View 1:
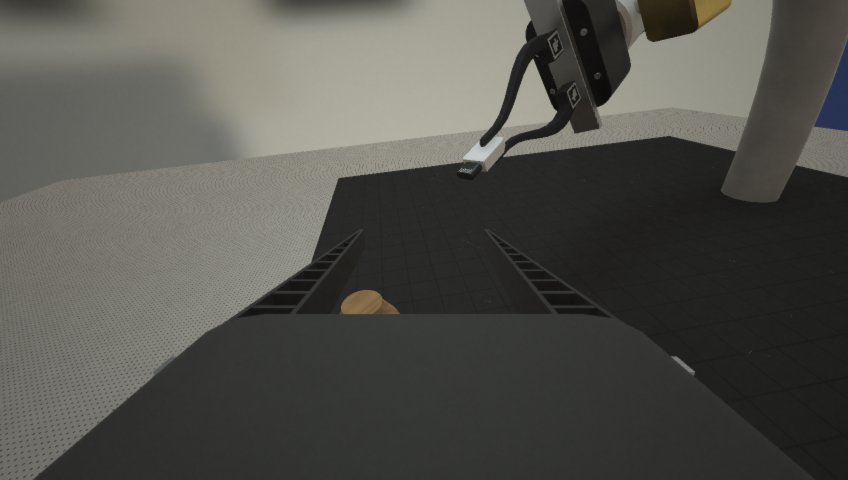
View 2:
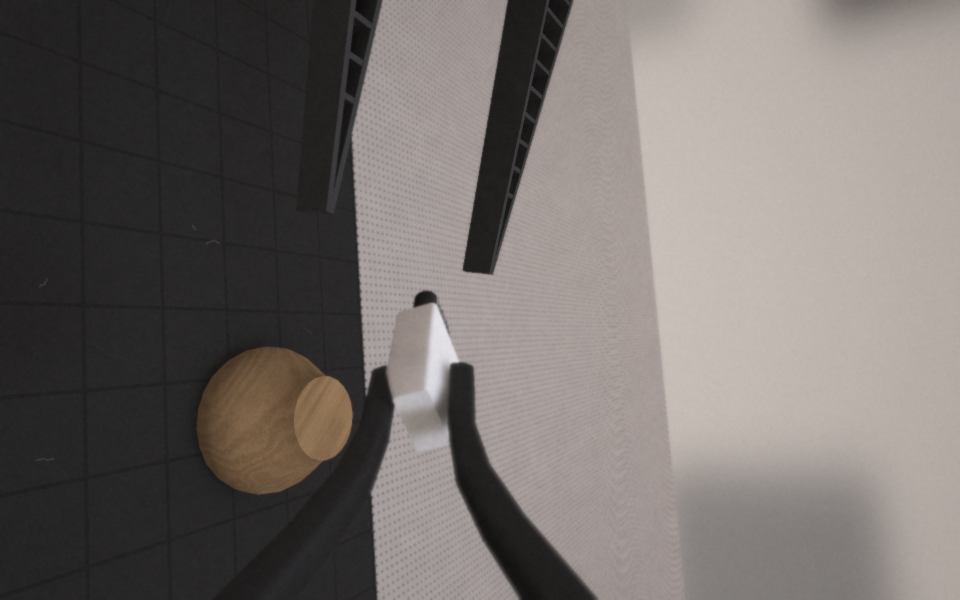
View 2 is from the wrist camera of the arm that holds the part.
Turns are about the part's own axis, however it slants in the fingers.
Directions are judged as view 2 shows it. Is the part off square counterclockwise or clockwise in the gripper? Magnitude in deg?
15° counterclockwise
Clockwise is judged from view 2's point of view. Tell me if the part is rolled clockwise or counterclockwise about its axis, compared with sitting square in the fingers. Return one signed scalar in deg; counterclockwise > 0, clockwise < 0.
15
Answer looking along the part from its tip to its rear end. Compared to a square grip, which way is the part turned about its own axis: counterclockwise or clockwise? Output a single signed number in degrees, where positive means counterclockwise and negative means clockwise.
-15
